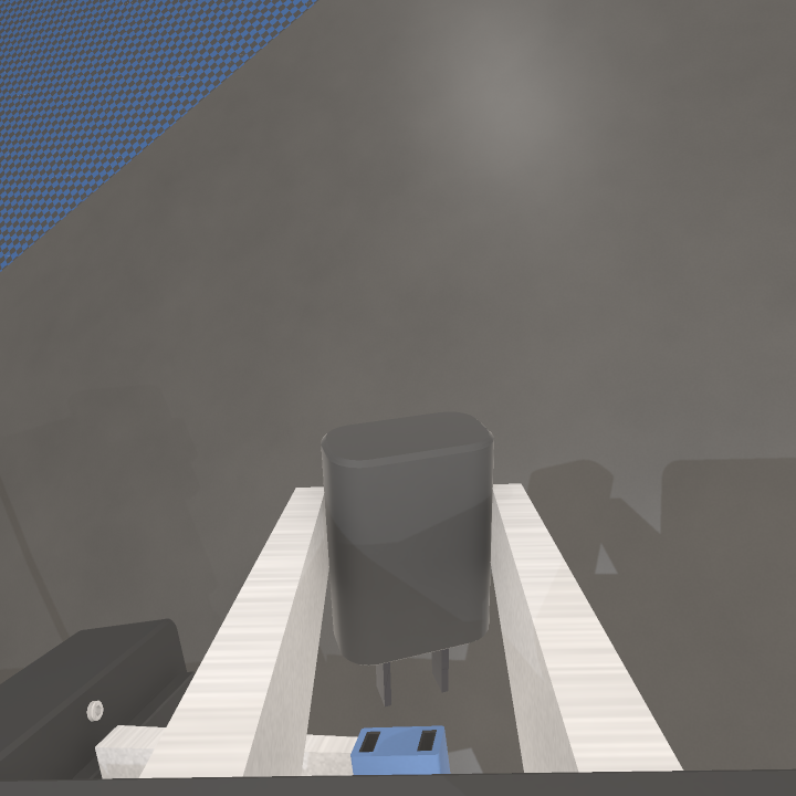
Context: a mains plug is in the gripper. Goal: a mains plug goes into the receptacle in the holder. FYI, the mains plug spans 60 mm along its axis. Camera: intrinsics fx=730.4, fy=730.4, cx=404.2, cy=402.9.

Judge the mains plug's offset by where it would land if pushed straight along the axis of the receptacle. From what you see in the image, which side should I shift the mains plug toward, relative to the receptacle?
The left
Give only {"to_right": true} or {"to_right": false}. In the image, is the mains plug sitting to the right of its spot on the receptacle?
{"to_right": true}
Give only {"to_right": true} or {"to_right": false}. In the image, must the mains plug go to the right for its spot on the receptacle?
{"to_right": false}
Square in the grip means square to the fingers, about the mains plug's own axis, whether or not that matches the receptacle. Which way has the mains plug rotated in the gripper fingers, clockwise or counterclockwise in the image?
Counterclockwise
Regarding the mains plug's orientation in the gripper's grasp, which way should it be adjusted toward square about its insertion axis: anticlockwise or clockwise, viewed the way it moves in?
Clockwise
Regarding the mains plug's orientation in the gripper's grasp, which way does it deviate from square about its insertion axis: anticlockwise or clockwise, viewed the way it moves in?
Anticlockwise
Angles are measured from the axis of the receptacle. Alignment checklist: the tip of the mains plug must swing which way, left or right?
right
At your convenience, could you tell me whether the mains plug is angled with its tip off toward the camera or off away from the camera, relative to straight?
Away
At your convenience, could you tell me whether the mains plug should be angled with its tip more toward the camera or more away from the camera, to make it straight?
Toward
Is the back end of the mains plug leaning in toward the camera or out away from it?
toward
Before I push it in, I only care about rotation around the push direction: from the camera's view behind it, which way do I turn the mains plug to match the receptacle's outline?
Clockwise
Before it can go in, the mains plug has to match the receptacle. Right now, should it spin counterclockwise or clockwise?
clockwise
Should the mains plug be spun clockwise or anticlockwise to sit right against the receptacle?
clockwise
